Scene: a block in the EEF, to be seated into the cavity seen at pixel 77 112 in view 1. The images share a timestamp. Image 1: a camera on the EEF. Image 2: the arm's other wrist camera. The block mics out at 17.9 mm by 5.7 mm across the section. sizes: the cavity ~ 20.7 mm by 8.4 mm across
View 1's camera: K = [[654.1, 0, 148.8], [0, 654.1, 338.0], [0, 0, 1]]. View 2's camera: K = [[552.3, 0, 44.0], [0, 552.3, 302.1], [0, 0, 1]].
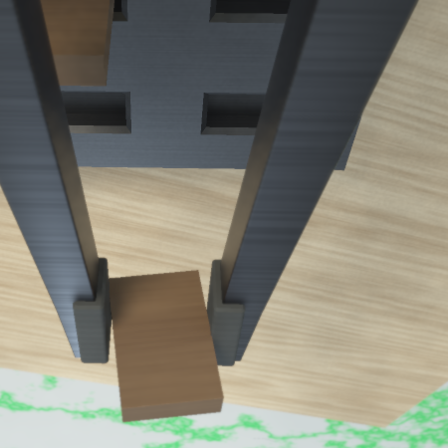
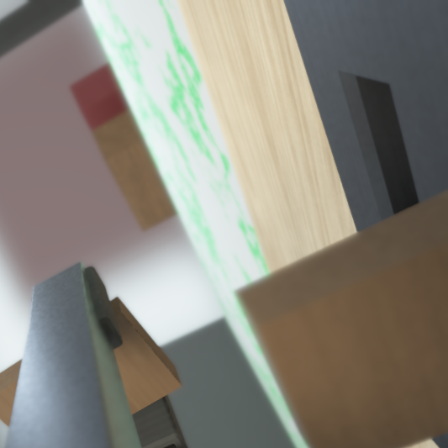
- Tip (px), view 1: (153, 282)
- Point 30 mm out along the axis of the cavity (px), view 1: (63, 216)
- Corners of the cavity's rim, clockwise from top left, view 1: (25, 95), (124, 96), (126, 129), (31, 128)
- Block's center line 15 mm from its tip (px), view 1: (162, 345)
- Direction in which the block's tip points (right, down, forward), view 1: [-0.12, -0.83, 0.54]
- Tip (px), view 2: (150, 341)
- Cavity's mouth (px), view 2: (386, 168)
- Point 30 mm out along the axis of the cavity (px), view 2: (150, 284)
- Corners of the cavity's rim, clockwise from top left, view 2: (345, 80), (385, 92), (427, 254), (387, 227)
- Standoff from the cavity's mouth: 35 mm
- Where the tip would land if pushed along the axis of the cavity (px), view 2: (364, 241)
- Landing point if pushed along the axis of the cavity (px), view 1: (156, 161)

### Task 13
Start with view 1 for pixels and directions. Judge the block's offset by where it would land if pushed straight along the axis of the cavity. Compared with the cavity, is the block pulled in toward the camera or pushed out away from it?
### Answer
Pushed out

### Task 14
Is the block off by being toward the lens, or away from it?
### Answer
Away from the lens, 11 mm.

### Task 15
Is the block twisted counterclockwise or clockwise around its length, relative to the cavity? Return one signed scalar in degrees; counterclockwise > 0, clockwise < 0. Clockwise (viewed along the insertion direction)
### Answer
-0.2

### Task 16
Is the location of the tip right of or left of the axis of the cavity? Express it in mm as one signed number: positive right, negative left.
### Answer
18

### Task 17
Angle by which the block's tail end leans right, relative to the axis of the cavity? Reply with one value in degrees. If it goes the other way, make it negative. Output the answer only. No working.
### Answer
8.0

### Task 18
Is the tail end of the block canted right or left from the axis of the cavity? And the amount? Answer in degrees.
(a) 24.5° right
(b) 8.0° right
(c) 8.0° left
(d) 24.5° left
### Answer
b

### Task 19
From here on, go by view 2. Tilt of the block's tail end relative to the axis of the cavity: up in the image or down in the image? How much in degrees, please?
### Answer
6.6° down

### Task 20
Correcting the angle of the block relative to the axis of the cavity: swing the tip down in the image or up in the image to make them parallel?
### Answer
Down
